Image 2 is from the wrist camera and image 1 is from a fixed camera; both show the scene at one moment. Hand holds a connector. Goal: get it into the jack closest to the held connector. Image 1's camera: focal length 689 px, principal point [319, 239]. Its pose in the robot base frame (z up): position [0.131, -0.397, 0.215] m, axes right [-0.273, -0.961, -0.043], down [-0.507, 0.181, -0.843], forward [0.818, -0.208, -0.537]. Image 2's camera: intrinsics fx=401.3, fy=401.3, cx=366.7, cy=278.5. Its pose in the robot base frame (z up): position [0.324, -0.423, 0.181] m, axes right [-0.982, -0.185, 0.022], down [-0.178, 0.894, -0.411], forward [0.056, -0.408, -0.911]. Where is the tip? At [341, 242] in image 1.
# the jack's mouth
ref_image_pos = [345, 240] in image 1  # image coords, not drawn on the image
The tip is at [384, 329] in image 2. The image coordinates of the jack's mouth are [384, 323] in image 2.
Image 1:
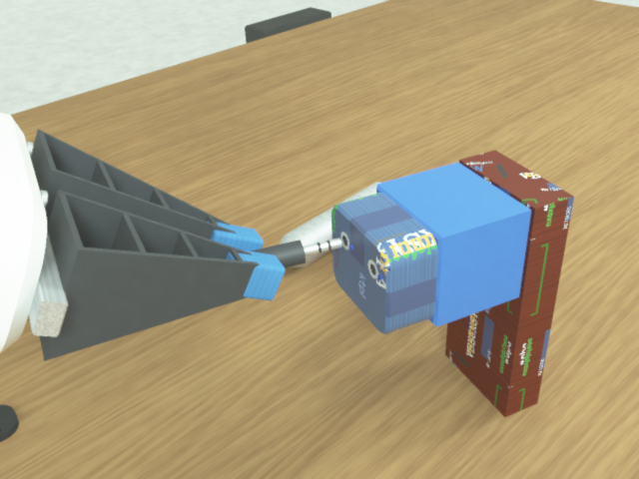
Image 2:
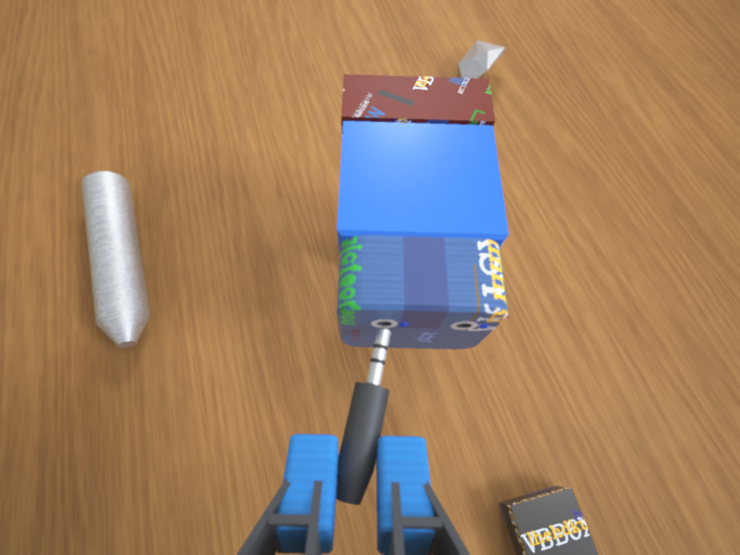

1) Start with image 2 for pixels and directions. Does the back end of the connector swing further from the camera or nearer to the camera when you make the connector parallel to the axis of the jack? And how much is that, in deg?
3° nearer

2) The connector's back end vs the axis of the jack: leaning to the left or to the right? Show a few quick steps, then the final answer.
Tip at [384, 329]
30 mm back along its center line: [356, 459]
If it were straight, that would be at [384, 463]
The difference has a component of 27.7 px to the left
At about 4.6 px/mm, that's 27.7 / 4.6 = 6.0 mm
Its back end leans asin(6.0 / 30) = 12° that way, so its tip points to the right
=> left
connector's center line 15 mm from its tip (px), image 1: [299, 252]
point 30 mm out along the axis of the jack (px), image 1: [264, 264]
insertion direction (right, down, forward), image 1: [0.90, -0.26, 0.34]
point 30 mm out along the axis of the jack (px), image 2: [384, 456]
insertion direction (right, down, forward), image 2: [0.02, -0.91, 0.41]
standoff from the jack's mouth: 1.3 mm
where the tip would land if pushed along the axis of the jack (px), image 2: [384, 323]
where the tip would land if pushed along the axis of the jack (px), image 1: [345, 241]
